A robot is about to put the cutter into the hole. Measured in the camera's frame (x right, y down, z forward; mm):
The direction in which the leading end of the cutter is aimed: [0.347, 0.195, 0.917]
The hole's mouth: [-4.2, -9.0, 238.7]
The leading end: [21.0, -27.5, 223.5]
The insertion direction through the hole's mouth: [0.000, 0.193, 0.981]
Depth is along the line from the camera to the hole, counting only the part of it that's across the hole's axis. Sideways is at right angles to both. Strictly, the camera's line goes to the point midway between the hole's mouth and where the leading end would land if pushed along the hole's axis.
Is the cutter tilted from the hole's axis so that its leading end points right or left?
Right
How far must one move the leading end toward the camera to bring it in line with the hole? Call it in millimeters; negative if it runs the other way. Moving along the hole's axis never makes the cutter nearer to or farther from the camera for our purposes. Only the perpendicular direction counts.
+18
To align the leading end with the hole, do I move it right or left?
Left
